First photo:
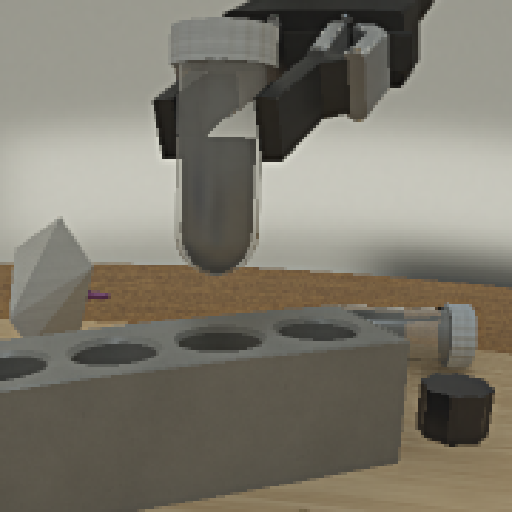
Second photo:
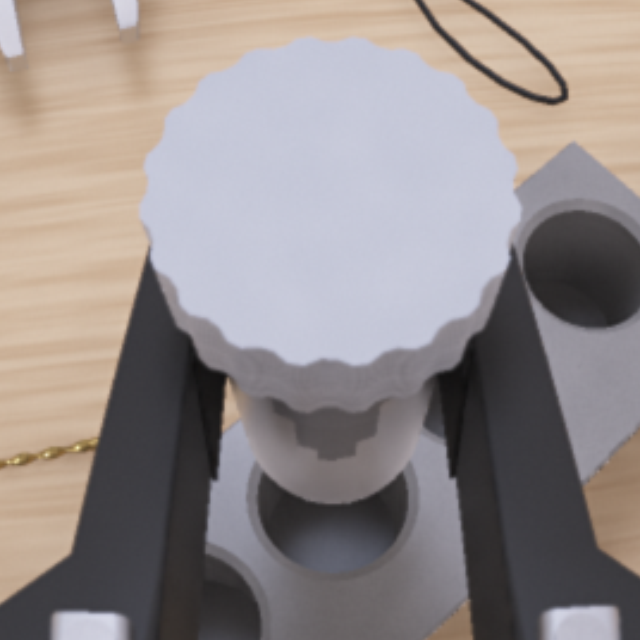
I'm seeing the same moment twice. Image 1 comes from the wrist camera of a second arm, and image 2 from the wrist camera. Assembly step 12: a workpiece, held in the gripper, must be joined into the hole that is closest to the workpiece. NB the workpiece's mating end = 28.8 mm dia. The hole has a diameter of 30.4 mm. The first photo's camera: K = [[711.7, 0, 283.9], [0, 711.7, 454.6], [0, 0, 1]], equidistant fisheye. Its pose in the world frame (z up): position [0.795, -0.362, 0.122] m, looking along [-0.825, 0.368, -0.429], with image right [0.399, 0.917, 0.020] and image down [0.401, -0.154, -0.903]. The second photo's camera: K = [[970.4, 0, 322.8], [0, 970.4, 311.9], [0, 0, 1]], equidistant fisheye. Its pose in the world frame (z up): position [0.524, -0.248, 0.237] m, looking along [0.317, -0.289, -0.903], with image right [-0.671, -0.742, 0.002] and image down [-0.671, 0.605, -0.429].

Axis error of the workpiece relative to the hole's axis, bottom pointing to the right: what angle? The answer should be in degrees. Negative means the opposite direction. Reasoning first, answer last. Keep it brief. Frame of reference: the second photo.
Bottom at (333, 438)
50 mm back along its center line: (331, 331)
If it were straight, that would be at (337, 318)
The difference has a component of 5.1 px to the left
At about 7.84 px/mm, that's 5.1 / 7.84 = 0.7 mm
Its rear end leans asin(0.7 / 50) = 1° that way, so its bottom points to the right
Answer: 1

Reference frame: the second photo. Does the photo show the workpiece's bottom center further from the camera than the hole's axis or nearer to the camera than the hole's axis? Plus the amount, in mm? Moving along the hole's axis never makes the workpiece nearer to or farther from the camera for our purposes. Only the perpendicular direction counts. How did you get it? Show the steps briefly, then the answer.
The second photo: bottom at (333, 438), hole at (333, 495)
The first photo: bottom at (215, 274), hole at (220, 338)
Let g be the gap along the axis, d the offset away from the second photo's camera, and s the offset to the right in the second photo
s ≈ -0.4 mm
In the second photo it looks 10.0 mm out along the axis: 0.25 g + 0.97 d = 10.0
In the first photo it looks 22.3 mm out along the axis: 0.96 g - 0.25 d + 0.12 s = 22.3
Solving: g = 24.3 mm, d = 4.0 mm
Answer: Further, 4.0 mm

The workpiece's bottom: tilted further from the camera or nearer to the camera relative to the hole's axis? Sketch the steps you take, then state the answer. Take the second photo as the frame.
Bottom at (333, 438)
50 mm back along its center line: (331, 331)
If it were straight, that would be at (337, 318)
The difference has a component of 13.6 px nearer to the camera
At about 7.12 px/mm, that's 13.6 / 7.12 = 1.9 mm
Its rear end leans asin(1.9 / 50) = 2° that way, so its bottom points further from the camera
Answer: Further
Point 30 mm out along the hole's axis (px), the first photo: (219, 256)
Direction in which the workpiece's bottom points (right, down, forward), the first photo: [-0.05, 0.92, 0.40]
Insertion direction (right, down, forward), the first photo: [-0.02, 0.90, 0.43]
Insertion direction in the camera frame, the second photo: [0.00, 0.43, 0.90]
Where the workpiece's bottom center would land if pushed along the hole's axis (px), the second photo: (331, 476)
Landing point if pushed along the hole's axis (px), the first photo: (216, 341)

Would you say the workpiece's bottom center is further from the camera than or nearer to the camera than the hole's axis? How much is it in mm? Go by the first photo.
Nearer, 3.8 mm

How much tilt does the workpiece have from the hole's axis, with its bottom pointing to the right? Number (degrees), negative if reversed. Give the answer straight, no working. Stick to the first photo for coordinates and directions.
-2

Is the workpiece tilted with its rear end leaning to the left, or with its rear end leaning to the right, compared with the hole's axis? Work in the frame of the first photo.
Right
